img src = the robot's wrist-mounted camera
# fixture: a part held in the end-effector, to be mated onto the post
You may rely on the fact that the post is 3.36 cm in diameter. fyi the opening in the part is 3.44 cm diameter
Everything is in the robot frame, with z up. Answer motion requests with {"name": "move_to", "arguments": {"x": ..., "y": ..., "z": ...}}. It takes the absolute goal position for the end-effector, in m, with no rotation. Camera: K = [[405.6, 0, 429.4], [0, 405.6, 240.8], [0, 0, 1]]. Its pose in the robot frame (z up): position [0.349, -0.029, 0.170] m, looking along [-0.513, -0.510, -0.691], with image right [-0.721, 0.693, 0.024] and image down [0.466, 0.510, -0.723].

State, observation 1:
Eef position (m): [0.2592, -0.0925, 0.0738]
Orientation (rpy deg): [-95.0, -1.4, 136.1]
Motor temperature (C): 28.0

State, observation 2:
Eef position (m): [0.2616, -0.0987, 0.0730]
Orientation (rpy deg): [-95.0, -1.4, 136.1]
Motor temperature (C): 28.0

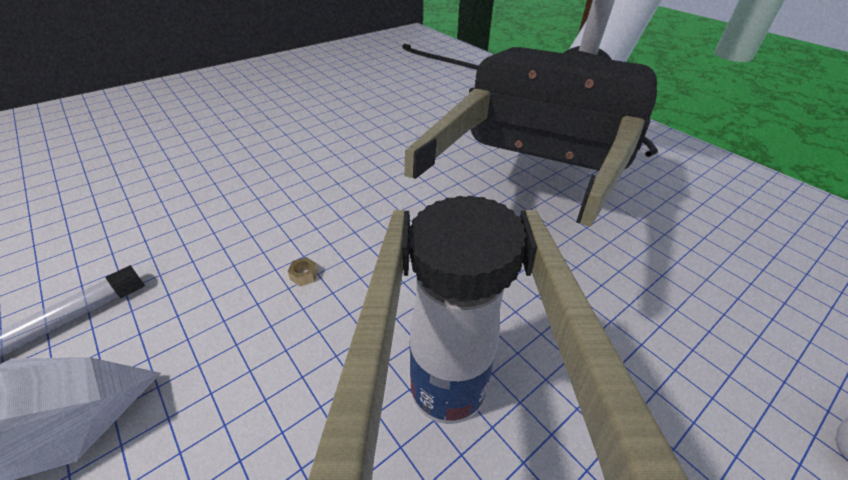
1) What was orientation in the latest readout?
[-95.0, -1.4, 136.1]

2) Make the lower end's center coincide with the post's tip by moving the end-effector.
{"name": "move_to", "arguments": {"x": 0.2617, "y": -0.0999, "z": 0.0637}}

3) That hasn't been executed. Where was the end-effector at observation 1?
[0.2592, -0.0925, 0.0738]

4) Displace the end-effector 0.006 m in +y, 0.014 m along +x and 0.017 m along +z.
{"name": "move_to", "arguments": {"x": 0.2756, "y": -0.0927, "z": 0.0900}}
